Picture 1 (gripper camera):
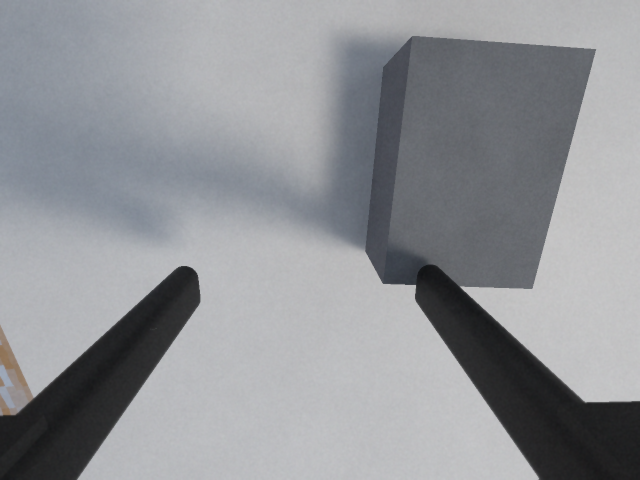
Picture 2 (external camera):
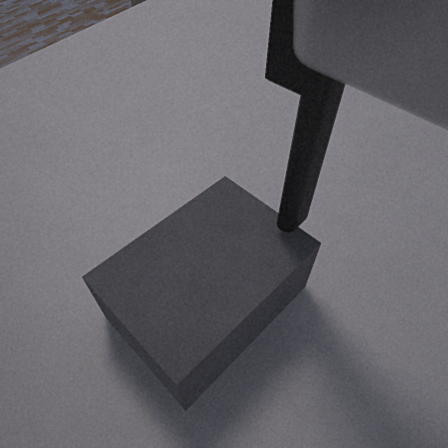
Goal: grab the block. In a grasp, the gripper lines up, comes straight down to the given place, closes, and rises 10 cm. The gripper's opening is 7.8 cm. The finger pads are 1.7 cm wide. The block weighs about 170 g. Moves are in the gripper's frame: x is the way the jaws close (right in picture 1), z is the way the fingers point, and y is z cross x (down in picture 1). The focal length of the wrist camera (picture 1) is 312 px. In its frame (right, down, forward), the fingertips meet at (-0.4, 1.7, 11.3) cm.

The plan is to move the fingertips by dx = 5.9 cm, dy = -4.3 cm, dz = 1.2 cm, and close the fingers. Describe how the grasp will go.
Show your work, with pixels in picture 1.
Open fingertips: (365, 163) and (575, 165)
Their height above the table: 3.2 cm
Way in: clear.
The fingers overlap it by 0.7 cm from their tips.
Width at the pads: 5.8 cm
Once gripped, the pads press on it head-on.
Weight: about 170 g
Center of mass: (454, 173), 0.4 cm horizontally from the middle of where it's gripped
The pads can hold that.
Answer: It's held firmly, and lifts cleanly.
